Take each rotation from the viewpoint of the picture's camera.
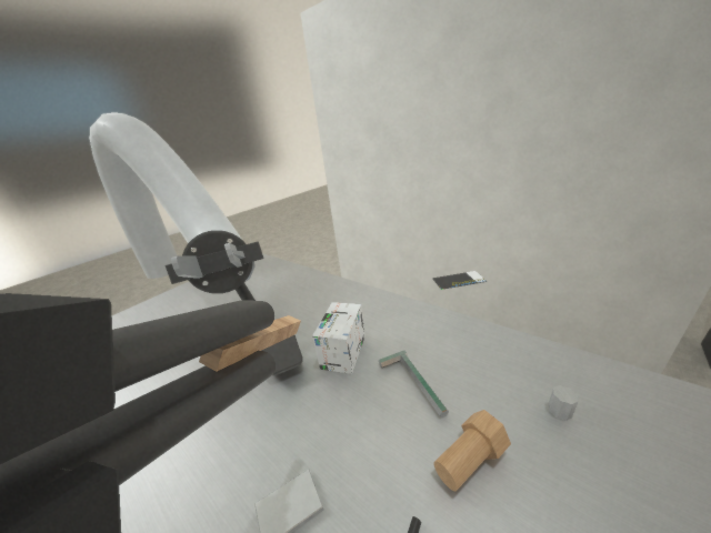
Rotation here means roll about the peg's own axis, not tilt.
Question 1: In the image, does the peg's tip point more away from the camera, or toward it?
away
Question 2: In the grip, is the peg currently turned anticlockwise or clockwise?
clockwise
